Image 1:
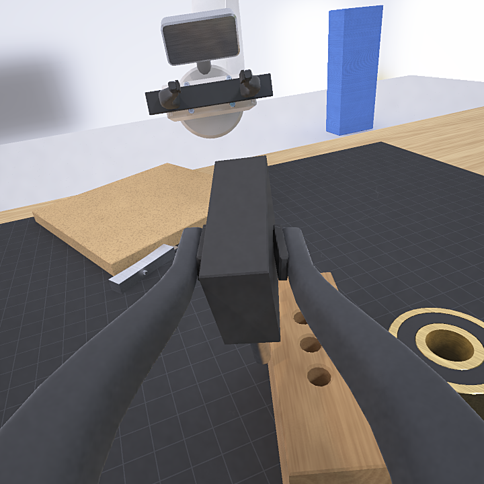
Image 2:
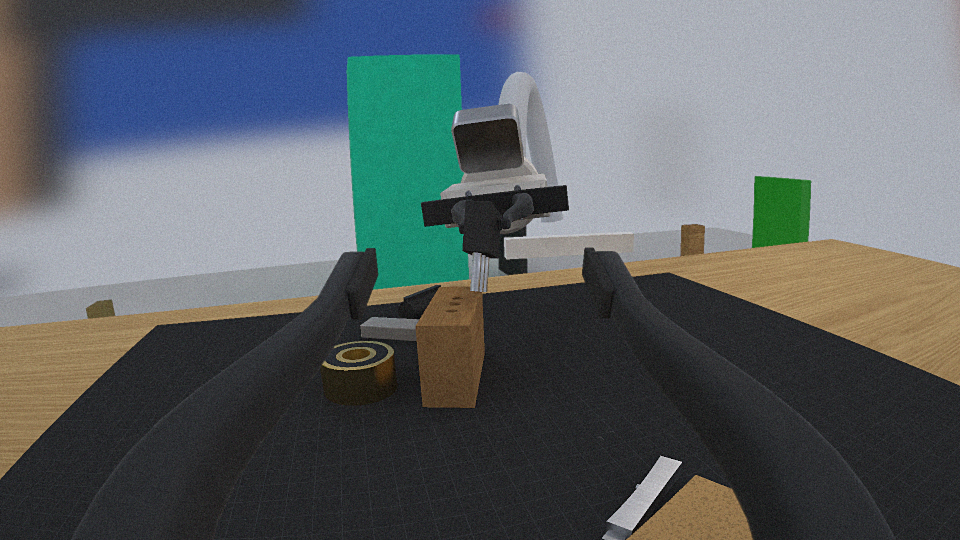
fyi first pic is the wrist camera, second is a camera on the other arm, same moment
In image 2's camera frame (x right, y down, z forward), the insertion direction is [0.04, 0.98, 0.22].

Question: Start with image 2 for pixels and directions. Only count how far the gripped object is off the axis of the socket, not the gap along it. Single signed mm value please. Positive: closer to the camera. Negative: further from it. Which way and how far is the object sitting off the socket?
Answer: 5
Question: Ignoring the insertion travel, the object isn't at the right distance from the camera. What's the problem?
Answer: It's too close to the camera.
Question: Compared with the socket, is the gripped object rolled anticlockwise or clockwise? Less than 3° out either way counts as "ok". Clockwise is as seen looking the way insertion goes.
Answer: Clockwise
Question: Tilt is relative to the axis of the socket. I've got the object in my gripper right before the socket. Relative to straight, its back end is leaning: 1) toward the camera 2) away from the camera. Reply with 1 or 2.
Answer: 2
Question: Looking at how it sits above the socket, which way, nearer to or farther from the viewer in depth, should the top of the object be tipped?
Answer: Toward the viewer
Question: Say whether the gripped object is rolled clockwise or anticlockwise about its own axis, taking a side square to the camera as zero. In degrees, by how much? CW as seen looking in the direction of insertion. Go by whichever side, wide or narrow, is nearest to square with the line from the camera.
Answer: Clockwise, 10°
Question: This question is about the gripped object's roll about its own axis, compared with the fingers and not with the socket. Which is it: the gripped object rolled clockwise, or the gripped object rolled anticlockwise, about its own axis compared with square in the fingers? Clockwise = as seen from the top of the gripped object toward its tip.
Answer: Clockwise
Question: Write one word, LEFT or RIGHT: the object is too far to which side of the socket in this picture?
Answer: RIGHT
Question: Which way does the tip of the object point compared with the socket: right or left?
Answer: Left
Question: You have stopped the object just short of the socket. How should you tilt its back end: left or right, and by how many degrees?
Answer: Left, 7°
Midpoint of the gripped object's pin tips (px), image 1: [262, 319]
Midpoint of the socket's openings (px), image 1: [310, 342]
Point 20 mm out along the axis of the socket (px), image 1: [310, 289]
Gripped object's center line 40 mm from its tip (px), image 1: [240, 224]
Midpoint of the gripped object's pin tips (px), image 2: [479, 291]
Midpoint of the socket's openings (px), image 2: [454, 303]
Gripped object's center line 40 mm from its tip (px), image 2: [484, 217]
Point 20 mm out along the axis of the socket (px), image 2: [453, 267]
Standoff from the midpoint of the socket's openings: 8 mm
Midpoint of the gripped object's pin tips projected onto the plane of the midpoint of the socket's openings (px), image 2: [479, 305]
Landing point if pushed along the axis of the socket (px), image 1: [263, 337]
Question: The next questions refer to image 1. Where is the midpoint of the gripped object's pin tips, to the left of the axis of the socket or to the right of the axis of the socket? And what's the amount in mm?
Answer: Left, 14 mm
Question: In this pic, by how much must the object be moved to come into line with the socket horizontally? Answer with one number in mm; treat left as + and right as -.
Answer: -14 mm
